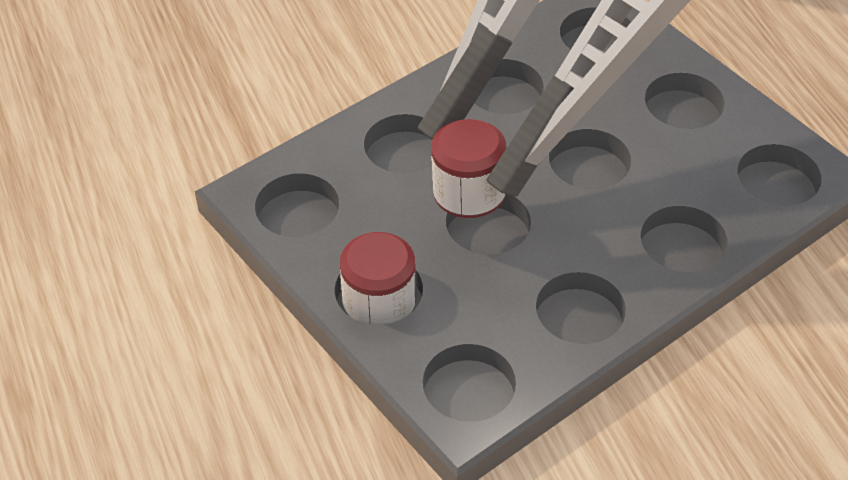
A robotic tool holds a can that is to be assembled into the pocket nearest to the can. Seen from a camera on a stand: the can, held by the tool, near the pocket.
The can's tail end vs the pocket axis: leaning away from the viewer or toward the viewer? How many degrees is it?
2° away
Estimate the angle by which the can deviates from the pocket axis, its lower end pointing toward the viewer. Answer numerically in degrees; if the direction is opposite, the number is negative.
2
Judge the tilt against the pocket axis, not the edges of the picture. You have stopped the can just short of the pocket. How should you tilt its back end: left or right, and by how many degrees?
Right, 2°
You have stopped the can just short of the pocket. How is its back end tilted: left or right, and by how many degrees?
Left, 2°
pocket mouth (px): [488, 221]
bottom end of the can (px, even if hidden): [469, 196]
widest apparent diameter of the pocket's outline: 85 px
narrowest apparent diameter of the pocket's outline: 64 px
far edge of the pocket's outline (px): [489, 189]
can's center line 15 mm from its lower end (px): [468, 158]
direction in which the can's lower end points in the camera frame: [0.04, 0.67, 0.74]
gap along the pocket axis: 10.4 mm
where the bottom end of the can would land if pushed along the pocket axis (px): [469, 220]
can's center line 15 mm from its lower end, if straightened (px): [470, 159]
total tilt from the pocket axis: 3°
